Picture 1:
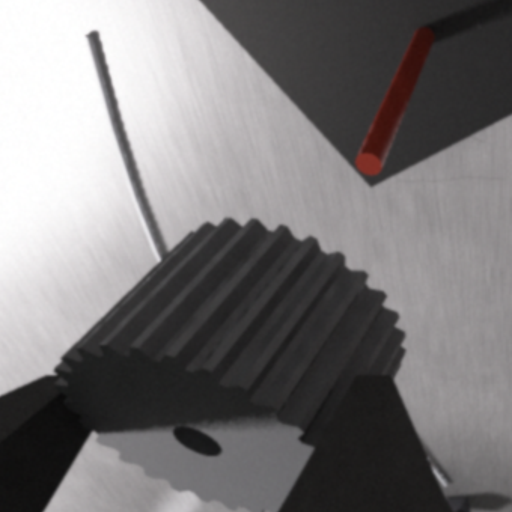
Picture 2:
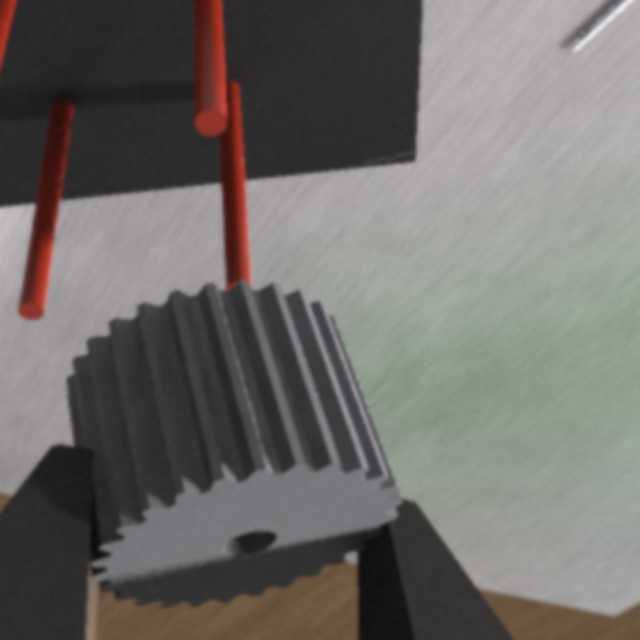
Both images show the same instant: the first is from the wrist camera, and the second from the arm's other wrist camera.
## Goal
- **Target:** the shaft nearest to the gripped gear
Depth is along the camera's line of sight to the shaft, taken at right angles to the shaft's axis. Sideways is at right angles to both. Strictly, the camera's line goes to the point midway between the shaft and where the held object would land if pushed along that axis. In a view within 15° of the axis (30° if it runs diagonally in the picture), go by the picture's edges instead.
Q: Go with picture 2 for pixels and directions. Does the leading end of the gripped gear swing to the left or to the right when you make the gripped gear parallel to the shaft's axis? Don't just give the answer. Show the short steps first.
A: Leading end at (205, 369)
20 mm back along its center line: (242, 515)
If it were straight, that would be at (208, 514)
The difference has a component of 34.6 px to the right
At about 8.91 px/mm, that's 34.6 / 8.91 = 3.9 mm
Its back end leans asin(3.9 / 20) = 11° that way, so its leading end points to the left
Final answer: Right
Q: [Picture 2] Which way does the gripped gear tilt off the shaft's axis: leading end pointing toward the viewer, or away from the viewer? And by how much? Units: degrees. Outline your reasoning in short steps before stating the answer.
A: If it were straight, the gripped gear would be seen about 53° from end-on
It's seen about 58° from end-on
Its back end leans 58 - 53 = 5° away from the viewer, so its leading end points toward the viewer
Final answer: 5° toward
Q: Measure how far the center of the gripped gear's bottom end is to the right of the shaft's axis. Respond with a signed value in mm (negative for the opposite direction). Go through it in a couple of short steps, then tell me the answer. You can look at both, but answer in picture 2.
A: Leading end at (205, 369), shaft at (211, 122)
Gap along the axis ≈ 46.4 mm
Pushed straight on, it lands at (201, 137)
Its miss has a component of 10.2 px to the left
Scale that way ≈ 6.22 px/mm
Offset = 10.2 / 6.22 = 1.6 mm
Final answer: -1.6
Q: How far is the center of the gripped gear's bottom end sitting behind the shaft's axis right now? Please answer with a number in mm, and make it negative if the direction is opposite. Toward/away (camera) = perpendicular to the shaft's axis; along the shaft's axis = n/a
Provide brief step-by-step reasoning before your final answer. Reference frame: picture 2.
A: Picture 2: leading end at (205, 369), shaft at (211, 122)
Picture 1: leading end at (293, 312), shaft at (368, 164)
Let g be the gap along the axis, d the offset away from picture 2's camera, and s the offset to the right in picture 2
s ≈ -1.6 mm
In picture 2 it looks 30.8 mm out along the axis: 0.61 g + 0.79 d + 0.01 s = 30.8
In picture 1 it looks 24.8 mm out along the axis: 0.59 g - 0.49 d + 0.64 s = 24.8
Solving: g = 46.4 mm, d = 3.2 mm
Final answer: 3.2
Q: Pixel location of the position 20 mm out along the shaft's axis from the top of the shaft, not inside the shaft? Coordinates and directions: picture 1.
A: (342, 223)
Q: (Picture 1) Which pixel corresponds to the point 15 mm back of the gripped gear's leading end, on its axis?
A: (235, 390)
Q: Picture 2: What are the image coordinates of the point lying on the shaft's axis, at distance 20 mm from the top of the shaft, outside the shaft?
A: (213, 208)
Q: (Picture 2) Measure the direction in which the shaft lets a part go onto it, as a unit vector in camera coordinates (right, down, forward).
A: [-0.03, -0.73, 0.69]
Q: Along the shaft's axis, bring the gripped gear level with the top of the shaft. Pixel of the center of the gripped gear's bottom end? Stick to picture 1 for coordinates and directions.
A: (367, 150)
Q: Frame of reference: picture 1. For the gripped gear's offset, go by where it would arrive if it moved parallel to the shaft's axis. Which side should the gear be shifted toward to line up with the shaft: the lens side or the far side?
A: the far side
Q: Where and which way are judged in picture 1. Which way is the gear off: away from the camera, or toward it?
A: toward
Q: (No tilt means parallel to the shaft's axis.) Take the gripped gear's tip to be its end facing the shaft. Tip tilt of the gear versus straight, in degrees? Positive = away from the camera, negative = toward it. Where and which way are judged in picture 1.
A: -7°
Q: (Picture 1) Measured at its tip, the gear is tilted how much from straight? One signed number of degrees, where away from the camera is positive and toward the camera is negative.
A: -7°
